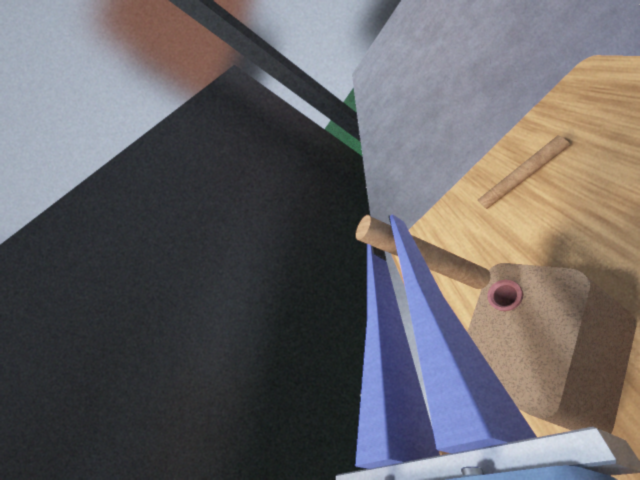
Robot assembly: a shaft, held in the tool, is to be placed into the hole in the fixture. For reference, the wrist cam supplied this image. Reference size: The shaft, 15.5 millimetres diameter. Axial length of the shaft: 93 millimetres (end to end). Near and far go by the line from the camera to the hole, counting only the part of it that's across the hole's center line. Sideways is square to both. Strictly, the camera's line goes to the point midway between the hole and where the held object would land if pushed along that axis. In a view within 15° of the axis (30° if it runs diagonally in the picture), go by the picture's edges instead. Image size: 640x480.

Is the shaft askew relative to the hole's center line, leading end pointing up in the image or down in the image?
Up
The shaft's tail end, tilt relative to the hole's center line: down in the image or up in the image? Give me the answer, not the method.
Down
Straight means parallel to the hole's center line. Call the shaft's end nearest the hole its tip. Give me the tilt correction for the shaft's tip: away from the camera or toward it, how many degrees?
Away from the camera, 4°
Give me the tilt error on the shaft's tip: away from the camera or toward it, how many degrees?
Toward the camera, 4°
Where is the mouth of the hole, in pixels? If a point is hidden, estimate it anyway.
[503, 294]
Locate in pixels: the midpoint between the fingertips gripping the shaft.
[385, 228]
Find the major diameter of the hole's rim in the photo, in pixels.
24 px
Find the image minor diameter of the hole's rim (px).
21 px
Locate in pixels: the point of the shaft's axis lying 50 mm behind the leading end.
[421, 252]
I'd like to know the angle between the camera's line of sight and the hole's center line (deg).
35°
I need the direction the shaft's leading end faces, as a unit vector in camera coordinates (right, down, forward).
[0.90, 0.36, 0.27]
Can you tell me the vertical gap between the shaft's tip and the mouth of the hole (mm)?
29 mm
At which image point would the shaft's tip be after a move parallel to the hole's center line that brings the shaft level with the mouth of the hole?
[504, 293]
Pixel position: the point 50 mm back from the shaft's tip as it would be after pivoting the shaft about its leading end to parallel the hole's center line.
[430, 246]
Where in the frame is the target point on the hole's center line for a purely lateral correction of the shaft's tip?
[478, 278]
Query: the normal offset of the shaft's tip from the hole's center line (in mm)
1 mm
